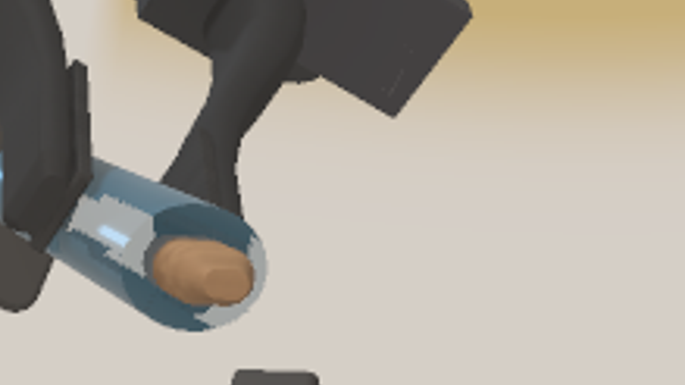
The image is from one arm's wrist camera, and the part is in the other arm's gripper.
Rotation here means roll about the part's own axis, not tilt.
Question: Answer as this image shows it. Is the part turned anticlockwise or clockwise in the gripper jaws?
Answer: Anticlockwise
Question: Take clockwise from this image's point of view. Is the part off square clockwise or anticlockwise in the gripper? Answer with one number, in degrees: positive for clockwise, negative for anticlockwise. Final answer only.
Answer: -21
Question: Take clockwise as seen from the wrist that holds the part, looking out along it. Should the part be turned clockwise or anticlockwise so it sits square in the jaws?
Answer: Anticlockwise
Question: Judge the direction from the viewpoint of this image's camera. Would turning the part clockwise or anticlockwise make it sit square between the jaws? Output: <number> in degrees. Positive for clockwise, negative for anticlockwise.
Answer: 21
